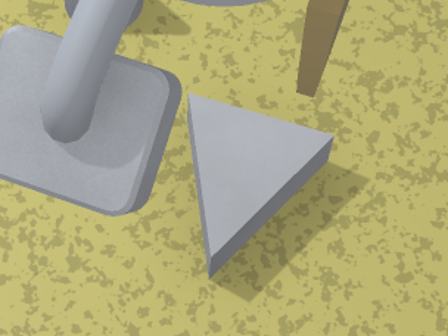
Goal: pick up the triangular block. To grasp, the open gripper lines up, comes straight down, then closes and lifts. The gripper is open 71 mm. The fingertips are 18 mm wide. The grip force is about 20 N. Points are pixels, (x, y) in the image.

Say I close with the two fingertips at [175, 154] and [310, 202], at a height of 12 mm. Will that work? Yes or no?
Yes
